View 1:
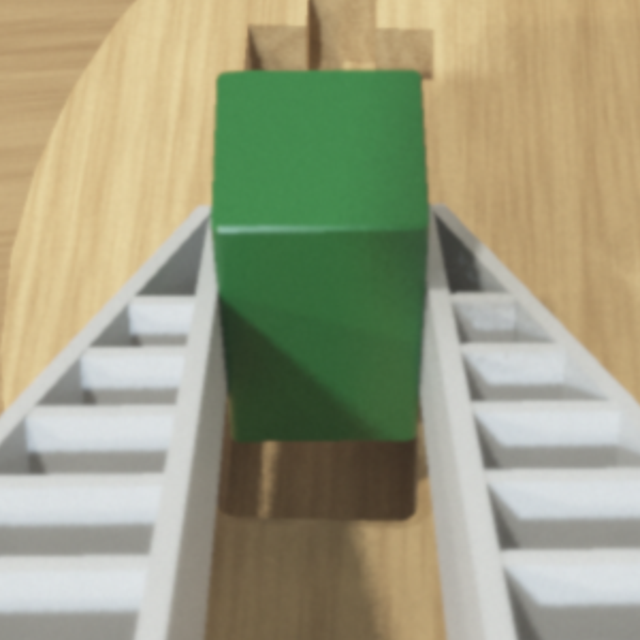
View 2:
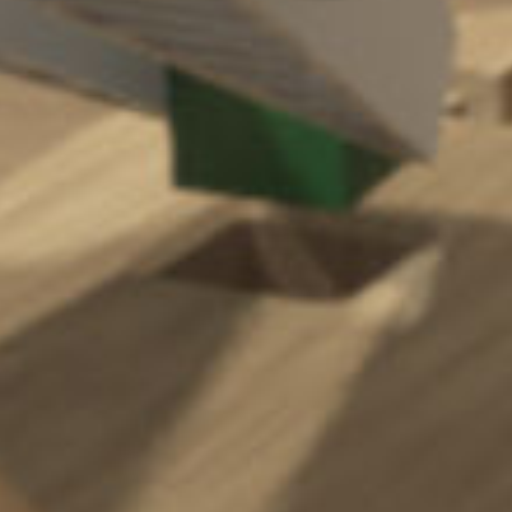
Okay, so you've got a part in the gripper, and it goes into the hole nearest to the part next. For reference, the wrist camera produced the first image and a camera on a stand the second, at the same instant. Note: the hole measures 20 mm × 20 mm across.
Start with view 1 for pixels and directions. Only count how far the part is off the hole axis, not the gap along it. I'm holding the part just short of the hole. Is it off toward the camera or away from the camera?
It's off away from the camera.
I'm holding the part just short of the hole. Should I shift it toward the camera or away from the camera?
I should shift it toward the camera.
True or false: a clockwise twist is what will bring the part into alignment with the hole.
True
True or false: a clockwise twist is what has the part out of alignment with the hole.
False
